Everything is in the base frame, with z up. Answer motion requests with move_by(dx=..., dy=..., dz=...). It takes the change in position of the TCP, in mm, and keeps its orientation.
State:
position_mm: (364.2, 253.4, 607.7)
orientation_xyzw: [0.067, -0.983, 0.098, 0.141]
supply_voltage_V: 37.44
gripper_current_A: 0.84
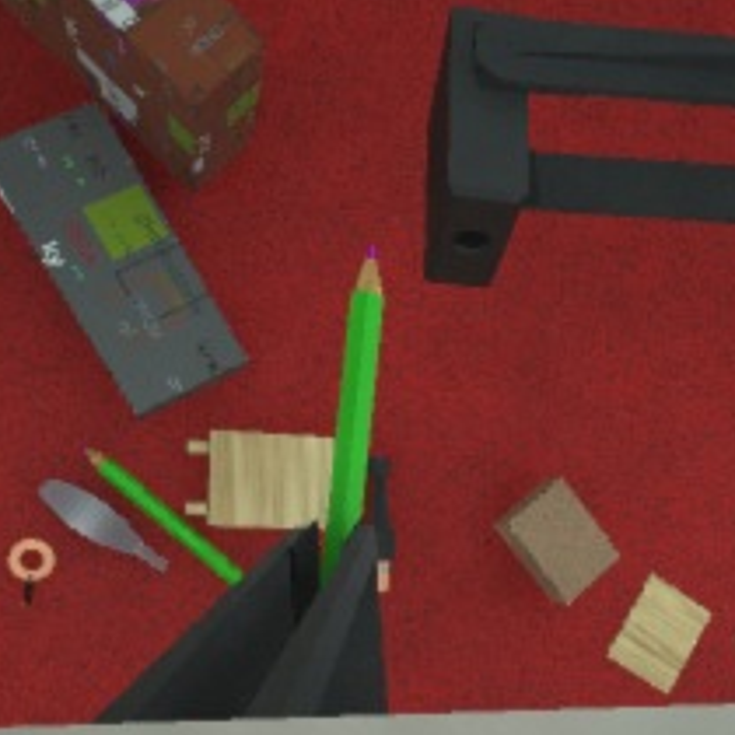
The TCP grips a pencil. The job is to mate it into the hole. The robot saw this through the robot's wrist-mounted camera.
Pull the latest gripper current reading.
0.84 A
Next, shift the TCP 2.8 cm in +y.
move_by(dx=0.0, dy=28.0, dz=0.0)
